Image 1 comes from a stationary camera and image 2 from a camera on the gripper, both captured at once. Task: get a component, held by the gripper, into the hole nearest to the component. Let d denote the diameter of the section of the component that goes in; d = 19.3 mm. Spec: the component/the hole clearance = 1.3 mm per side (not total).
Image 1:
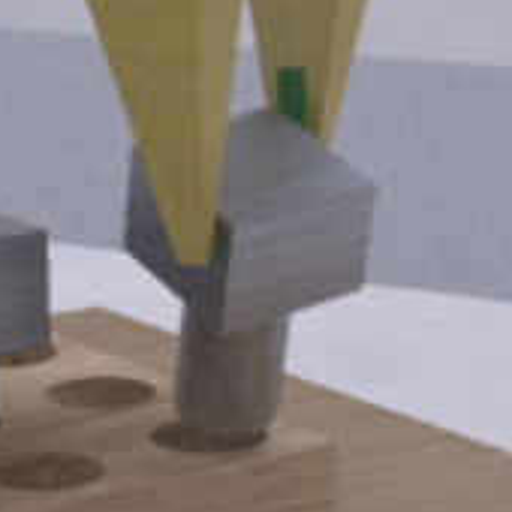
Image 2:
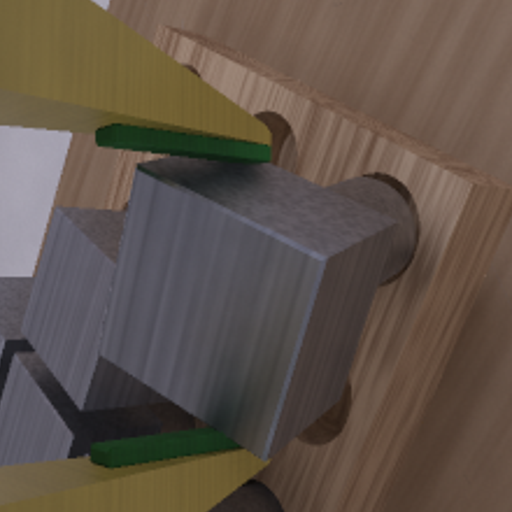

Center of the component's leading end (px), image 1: (224, 411)
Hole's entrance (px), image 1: (208, 435)
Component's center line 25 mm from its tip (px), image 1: (238, 297)
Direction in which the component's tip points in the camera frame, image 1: [-0.06, 0.83, 0.56]
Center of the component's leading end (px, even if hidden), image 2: (369, 227)
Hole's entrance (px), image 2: (373, 229)
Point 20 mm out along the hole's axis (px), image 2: (298, 224)
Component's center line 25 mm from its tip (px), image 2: (302, 260)
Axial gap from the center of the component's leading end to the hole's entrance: 4.9 mm
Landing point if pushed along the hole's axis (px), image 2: (386, 228)
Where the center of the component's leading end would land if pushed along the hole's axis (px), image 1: (224, 437)

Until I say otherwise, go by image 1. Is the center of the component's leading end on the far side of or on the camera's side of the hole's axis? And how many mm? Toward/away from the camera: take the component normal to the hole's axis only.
1.4 mm to the camera's side

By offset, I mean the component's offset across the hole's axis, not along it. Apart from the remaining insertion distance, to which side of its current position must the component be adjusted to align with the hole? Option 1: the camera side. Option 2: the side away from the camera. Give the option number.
2

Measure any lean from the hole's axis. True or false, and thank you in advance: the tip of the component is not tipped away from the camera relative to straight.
False

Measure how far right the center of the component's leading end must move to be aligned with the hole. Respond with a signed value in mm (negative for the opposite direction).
-2.9

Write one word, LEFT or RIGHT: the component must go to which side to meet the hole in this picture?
LEFT

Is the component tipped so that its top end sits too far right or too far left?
right

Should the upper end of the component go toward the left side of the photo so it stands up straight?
Yes
